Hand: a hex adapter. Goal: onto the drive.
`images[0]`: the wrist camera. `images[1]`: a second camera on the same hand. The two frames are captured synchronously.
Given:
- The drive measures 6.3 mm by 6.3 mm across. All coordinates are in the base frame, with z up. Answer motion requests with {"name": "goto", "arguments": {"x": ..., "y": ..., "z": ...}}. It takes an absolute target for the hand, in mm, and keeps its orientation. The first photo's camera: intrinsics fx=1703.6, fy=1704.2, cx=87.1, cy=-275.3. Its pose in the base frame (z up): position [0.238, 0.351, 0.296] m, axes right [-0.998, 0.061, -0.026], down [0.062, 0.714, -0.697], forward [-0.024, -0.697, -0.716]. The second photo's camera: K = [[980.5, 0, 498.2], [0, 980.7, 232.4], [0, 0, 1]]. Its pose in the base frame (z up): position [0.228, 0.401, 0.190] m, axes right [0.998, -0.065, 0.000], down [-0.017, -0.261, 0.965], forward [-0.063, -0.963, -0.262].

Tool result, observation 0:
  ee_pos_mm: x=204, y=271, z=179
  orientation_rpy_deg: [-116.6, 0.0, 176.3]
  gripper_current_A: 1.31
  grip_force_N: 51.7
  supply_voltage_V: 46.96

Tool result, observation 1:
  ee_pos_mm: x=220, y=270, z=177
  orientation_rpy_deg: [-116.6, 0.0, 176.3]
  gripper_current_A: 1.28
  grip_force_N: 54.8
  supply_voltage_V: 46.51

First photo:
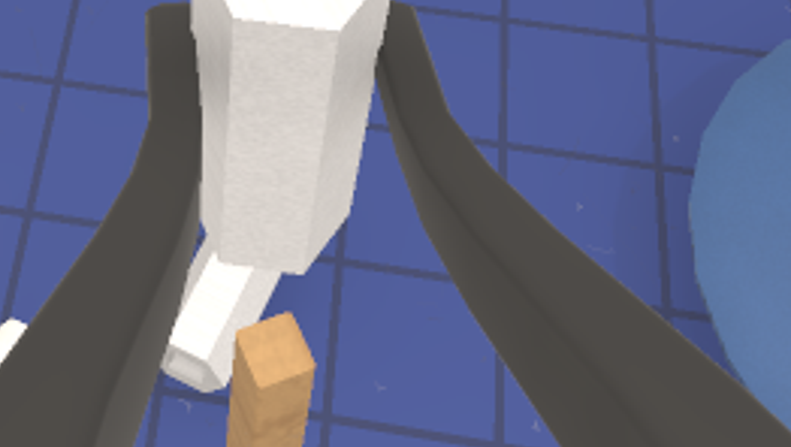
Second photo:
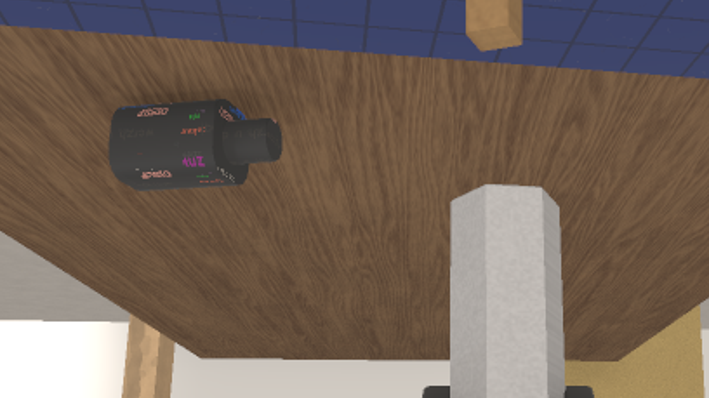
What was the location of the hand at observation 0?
x=204, y=271, z=179
